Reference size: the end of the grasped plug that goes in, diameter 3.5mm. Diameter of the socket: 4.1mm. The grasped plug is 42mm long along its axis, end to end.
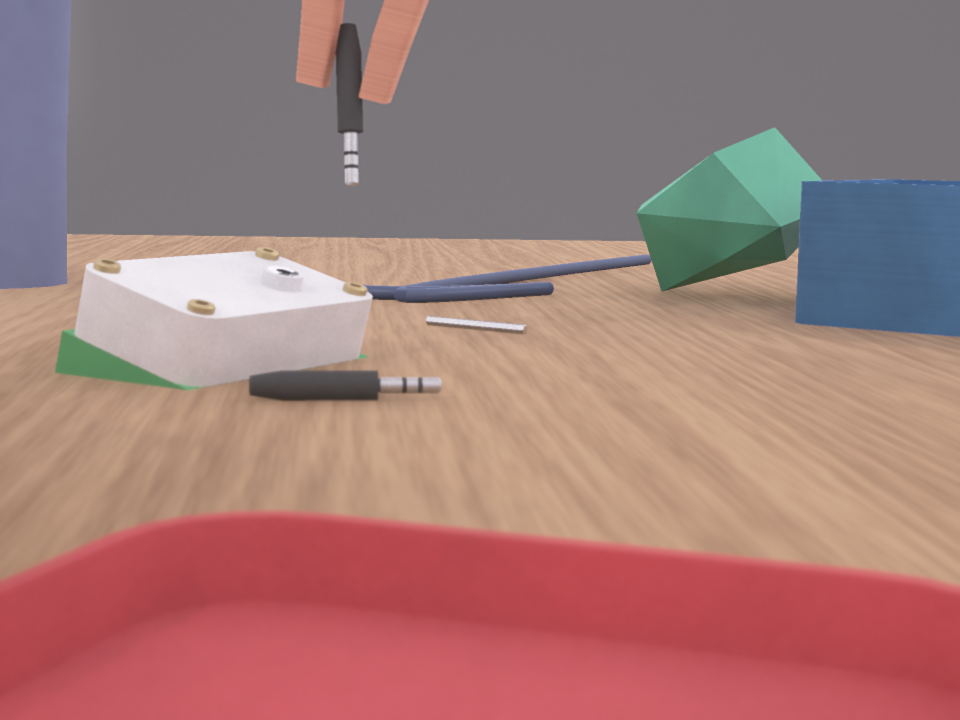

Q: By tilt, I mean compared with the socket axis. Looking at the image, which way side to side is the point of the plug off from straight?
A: Right
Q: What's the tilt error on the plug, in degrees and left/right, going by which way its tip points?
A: 13° right
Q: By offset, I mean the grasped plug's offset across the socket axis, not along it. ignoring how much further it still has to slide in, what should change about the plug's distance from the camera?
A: make it closer
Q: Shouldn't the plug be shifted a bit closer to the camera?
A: Yes
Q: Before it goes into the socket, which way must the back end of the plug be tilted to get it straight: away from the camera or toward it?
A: The back end must be tilted 20° toward the camera.
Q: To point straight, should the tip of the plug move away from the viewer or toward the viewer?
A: away
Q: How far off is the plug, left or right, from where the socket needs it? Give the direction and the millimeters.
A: 12.4 mm right
